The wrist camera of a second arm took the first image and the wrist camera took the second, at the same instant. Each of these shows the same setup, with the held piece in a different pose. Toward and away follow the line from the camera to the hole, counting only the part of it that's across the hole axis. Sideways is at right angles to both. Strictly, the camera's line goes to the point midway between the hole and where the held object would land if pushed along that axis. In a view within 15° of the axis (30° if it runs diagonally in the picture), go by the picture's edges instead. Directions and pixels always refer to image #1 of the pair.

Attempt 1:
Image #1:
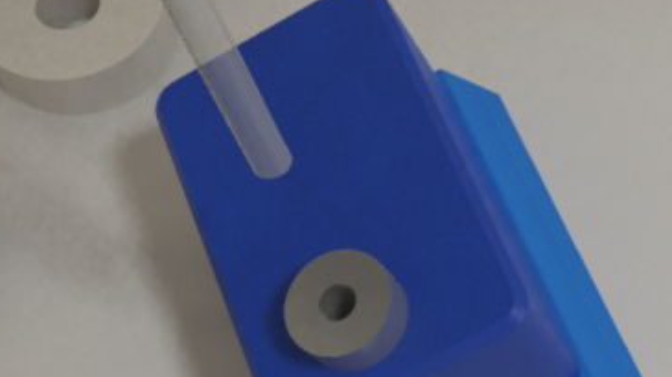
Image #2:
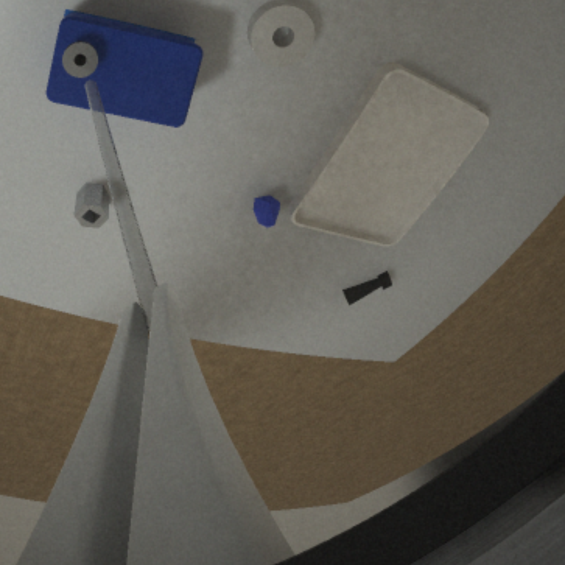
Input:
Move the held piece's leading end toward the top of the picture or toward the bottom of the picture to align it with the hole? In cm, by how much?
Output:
0.80 cm down

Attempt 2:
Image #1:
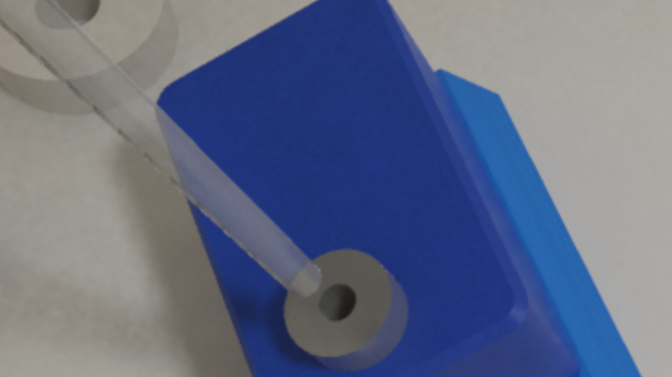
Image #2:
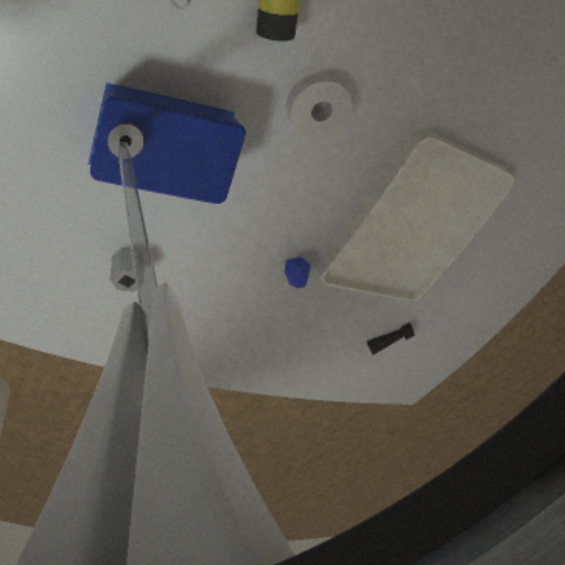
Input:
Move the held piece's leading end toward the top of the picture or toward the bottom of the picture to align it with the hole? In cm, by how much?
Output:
0.07 cm up
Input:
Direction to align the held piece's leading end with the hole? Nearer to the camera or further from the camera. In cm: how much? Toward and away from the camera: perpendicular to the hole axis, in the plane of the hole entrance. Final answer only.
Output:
0.14 cm further

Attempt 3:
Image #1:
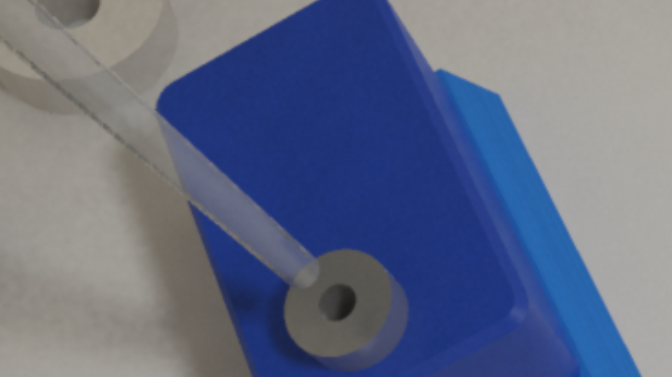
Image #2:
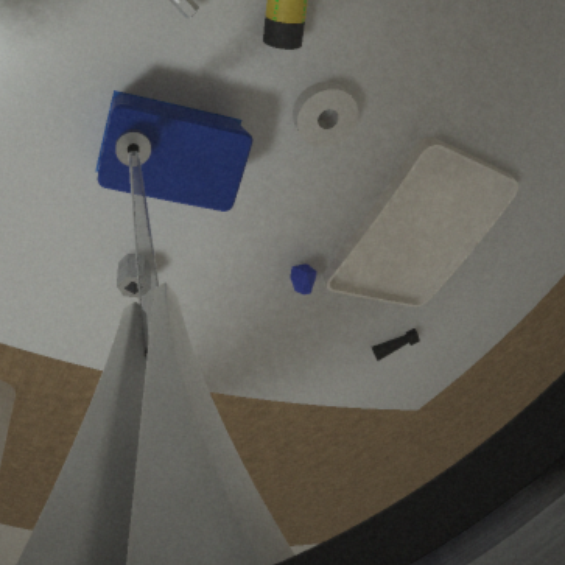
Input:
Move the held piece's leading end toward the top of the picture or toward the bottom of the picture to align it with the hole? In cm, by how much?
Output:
0.00 cm
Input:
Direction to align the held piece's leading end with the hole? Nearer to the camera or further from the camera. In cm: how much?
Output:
0.00 cm
